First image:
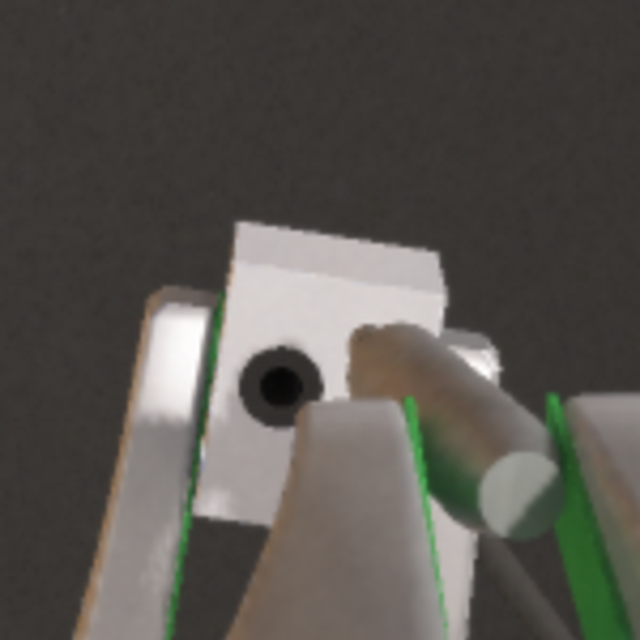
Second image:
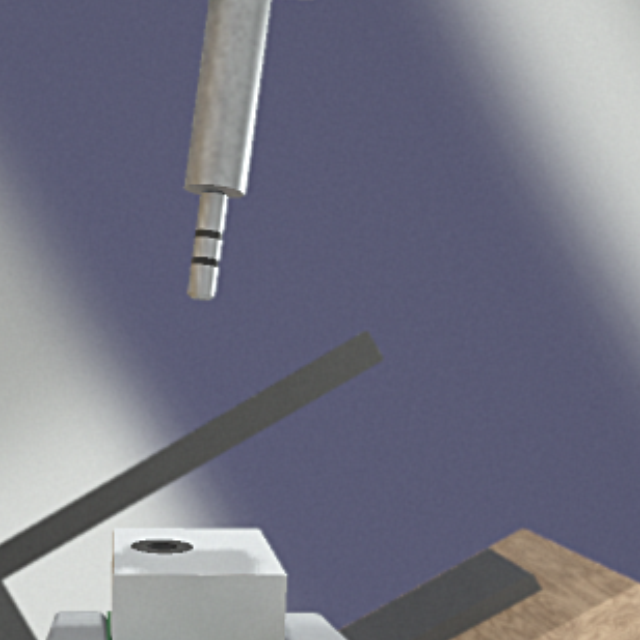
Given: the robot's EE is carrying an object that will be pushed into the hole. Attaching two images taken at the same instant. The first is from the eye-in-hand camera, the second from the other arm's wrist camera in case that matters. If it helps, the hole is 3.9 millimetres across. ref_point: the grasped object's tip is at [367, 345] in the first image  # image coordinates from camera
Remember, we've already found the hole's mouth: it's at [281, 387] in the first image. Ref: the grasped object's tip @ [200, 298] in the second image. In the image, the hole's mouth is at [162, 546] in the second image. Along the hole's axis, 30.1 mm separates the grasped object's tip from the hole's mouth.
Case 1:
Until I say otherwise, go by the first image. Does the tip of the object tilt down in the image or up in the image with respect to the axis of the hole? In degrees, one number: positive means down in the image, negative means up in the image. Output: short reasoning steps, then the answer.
Tip at [367, 345]
50 mm back along its center line: [508, 482]
If it were straight, that would be at [391, 571]
The difference has a component of 84.2 px up in the image
At about 16.21 px/mm, that's 84.2 / 16.21 = 5.2 mm
Its tail end leans asin(5.2 / 50) = 6° that way, so its tip points down in the image
Final answer: +6
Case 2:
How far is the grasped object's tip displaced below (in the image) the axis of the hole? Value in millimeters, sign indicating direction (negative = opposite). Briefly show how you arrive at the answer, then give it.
Tip at [367, 345], hole at [281, 387]
Gap along the axis ≈ 30.1 mm
Pushed straight in, it lands at [358, 256]
Its miss has a component of 130.4 px up in the image
Scale that way ≈ 10.65 px/mm
Offset = 130.4 / 10.65 = 12.2 mm
Final answer: -12.2
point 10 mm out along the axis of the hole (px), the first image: [280, 419]
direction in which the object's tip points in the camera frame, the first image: [-0.16, -0.09, 0.98]
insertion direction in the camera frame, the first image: [-0.03, -0.20, 0.98]
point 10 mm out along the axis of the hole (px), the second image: [163, 467]
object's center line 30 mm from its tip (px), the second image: [230, 67]
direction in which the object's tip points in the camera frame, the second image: [-0.13, 0.99, 0.05]
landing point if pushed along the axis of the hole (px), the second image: [194, 524]
